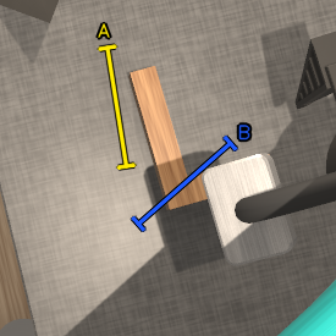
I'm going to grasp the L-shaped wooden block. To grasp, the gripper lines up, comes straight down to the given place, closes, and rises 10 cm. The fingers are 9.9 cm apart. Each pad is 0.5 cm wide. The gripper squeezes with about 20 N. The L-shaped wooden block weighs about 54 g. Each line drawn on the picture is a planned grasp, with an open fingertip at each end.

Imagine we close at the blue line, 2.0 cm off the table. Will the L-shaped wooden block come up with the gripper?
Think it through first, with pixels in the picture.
Open fingertips: (138, 223) and (230, 143)
Way in: clear.
The fingers overlap it by 0.3 cm from their tips.
Width at the pads: 3.5 cm
Once gripped, the pads press on it about 20° from head-on.
Weight: about 54 g
Center of mass: (186, 153), 2.7 cm horizontally from the middle of where it's gripped
The pads can hold that.
Answer: Yes
